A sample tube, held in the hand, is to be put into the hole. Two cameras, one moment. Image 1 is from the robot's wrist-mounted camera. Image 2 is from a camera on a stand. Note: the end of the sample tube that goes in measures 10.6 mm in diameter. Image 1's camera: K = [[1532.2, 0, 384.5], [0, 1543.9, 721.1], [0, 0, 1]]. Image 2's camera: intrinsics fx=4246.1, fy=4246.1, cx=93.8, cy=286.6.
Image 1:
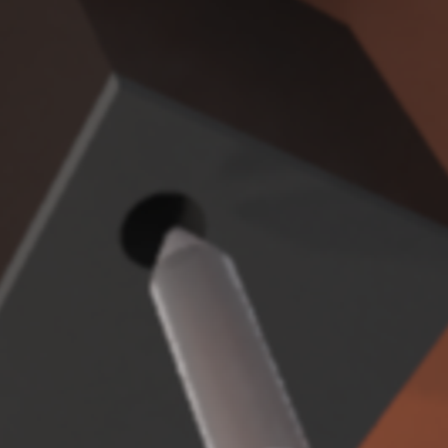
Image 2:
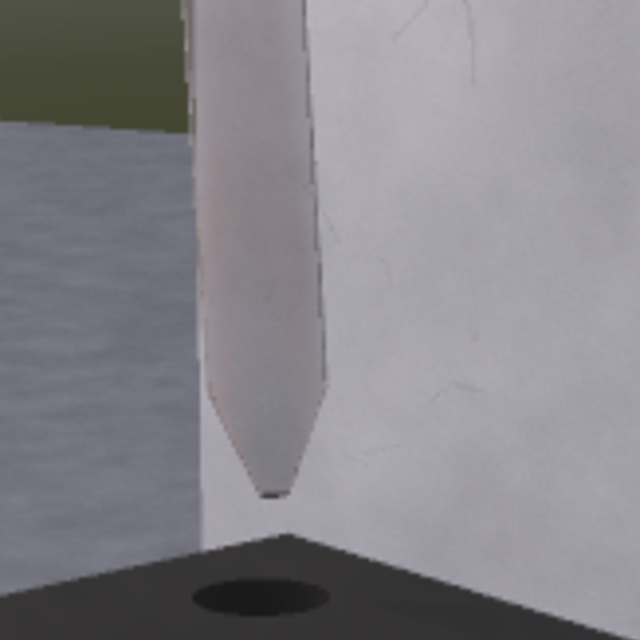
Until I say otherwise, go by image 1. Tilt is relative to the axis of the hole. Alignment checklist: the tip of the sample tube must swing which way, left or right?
left
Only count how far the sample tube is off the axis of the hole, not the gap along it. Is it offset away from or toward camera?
Toward
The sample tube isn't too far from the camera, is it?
No, it isn't.
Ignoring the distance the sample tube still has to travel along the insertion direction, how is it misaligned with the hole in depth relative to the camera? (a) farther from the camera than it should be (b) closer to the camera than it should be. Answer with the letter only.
b
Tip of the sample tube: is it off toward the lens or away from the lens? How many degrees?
Away from the lens, 2°
